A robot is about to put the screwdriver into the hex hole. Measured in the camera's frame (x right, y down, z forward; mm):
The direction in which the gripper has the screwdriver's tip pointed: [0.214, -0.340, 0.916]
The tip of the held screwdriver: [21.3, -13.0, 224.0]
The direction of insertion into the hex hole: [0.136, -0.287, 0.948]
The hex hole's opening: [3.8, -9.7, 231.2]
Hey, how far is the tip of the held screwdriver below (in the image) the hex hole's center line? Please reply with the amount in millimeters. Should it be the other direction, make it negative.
-5.3

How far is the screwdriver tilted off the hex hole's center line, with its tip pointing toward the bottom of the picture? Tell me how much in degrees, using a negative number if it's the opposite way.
-3

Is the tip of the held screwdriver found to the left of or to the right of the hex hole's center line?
Right

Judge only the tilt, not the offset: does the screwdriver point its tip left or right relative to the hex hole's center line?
Right
